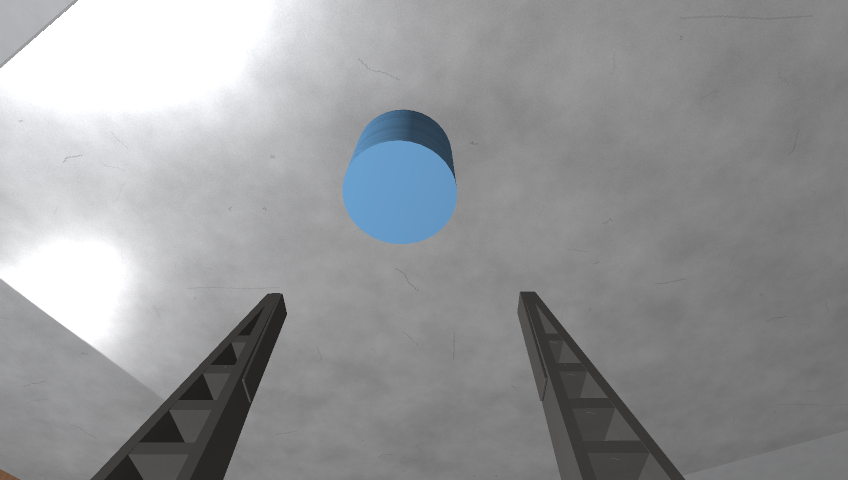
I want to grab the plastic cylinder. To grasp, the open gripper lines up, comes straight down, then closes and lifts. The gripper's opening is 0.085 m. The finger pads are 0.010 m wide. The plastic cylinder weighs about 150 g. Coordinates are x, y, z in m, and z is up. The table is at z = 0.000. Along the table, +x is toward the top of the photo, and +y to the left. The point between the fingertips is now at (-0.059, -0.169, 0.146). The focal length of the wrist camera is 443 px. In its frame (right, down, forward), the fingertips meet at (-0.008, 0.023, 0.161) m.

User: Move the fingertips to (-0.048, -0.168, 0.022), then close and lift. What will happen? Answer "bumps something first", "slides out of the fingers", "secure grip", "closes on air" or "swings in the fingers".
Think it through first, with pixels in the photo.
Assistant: Open fingertips: (336, 153) and (481, 152)
Their height above the table: 0.022 m
Way in: clear.
The fingers overlap it by 0.033 m from their tips.
Width at the pads: 0.059 m
Once gripped, the pads press on it about 15° from head-on.
Weight: about 150 g
Center of mass: (402, 174), 0.012 m horizontally from the middle of where it's gripped
The pads can hold that.
Answer: secure grip

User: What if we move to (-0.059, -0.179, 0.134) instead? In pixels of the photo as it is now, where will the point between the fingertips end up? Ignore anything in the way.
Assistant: (429, 283)

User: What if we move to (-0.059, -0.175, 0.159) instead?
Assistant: (417, 327)

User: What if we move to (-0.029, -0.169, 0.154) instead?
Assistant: (397, 246)

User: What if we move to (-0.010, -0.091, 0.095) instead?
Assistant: (210, 127)

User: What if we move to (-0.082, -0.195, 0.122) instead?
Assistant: (465, 309)

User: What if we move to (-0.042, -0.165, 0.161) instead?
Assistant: (385, 292)

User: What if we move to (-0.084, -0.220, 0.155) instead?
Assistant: (538, 373)

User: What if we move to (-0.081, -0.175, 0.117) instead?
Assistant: (419, 300)
